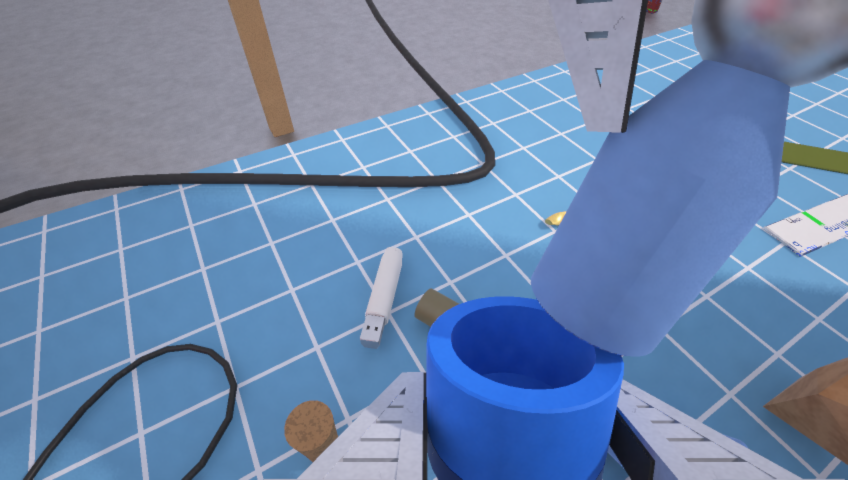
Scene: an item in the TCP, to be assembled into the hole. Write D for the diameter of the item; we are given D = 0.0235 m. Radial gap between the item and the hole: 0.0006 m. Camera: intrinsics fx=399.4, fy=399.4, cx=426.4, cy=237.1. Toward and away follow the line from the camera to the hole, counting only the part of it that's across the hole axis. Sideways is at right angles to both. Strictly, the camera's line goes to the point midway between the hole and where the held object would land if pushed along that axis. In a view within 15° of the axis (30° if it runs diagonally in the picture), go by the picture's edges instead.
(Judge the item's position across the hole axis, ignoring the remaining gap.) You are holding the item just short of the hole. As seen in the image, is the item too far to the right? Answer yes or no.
Yes
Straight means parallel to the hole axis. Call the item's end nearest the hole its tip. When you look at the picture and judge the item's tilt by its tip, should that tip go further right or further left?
The tip should go further right.
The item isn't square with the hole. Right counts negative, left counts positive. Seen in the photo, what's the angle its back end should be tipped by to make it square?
20°
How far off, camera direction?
8 mm too far from the camera.
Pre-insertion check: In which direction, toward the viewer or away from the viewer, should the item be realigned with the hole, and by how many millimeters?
Toward the viewer, 8 mm
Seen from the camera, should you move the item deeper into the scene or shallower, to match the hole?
Shallower
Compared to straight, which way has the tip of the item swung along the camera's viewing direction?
Away from the camera
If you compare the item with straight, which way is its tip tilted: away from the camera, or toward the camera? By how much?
Away from the camera, 2 degrees
